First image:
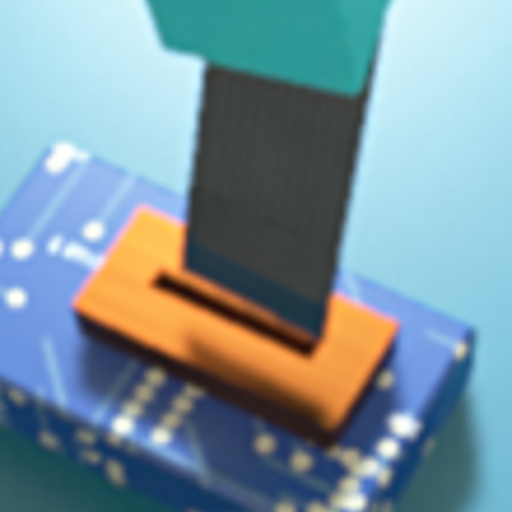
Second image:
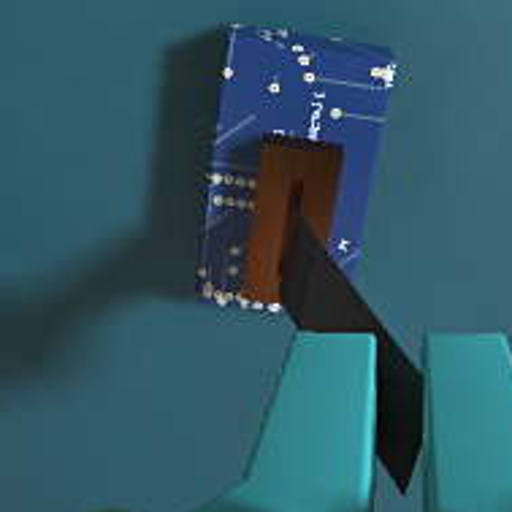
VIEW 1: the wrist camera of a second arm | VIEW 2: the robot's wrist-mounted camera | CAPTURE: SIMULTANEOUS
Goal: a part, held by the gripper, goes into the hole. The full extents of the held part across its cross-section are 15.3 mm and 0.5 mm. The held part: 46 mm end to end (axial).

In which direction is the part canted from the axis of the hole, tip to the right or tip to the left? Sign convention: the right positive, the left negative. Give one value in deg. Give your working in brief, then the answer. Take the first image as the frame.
Tip at [250, 304]
20 mm back along its center line: [278, 122]
If it were straight, that would be at [239, 170]
The difference has a component of 44.7 px to the right
At about 12.33 px/mm, that's 44.7 / 12.33 = 3.6 mm
Its tail end leans asin(3.6 / 20) = 10° that way, so its tip points to the left
Final answer: -10
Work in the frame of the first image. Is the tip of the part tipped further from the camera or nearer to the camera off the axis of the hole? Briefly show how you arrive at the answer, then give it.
Tip at [250, 304]
20 mm back along its center line: [278, 122]
If it were straight, that would be at [239, 170]
The difference has a component of 51.4 px further from the camera
At about 9.98 px/mm, that's 51.4 / 9.98 = 5.2 mm
Its tail end leans asin(5.2 / 20) = 15° that way, so its tip points nearer to the camera
Final answer: nearer
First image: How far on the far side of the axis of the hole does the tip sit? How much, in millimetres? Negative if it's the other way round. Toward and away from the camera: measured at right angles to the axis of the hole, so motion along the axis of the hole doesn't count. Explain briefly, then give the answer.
The first image: tip at [250, 304], hole at [234, 313]
The second image: tip at [286, 252], hole at [290, 230]
Let g be the gap along the axis, d the offset away from the first image's camera, and s the offset to the right in the first image
s ≈ 1.6 mm
In the first image it looks 0.6 mm out along the axis: 0.54 g + 0.84 d - 0.01 s = 0.6
In the second image it looks 3.4 mm out along the axis: 0.45 g - 0.39 d + 0.81 s = 3.4
Solving: g = 3.4 mm, d = -1.5 mm
Final answer: -1.5
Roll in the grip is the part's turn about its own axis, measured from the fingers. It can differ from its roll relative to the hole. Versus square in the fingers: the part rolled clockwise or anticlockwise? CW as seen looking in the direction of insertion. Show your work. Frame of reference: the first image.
Across its tip, its midline runs from [180, 270] to [322, 340]
Square in the fingers, that would run from [171, 281] to [330, 328]
So it's rolled about 14° clockwise
Final answer: clockwise
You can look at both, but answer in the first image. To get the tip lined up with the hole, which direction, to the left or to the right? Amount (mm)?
left, 1.6 mm
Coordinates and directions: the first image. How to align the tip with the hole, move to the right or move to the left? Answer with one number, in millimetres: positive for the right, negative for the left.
-1.6
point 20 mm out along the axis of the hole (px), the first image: [220, 183]
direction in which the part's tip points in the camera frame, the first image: [-0.11, 0.68, 0.73]
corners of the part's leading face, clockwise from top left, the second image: [294, 209], [296, 209], [280, 293], [277, 293]
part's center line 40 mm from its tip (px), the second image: [397, 417]
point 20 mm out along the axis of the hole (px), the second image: [291, 296]
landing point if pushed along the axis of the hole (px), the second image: [286, 242]
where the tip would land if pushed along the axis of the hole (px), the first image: [252, 325]
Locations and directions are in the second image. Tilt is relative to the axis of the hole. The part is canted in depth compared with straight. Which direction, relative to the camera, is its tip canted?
Toward the camera
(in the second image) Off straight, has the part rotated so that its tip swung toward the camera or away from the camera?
Toward the camera
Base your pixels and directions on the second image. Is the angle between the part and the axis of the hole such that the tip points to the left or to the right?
left
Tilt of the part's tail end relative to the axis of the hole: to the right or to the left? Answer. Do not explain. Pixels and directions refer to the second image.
right
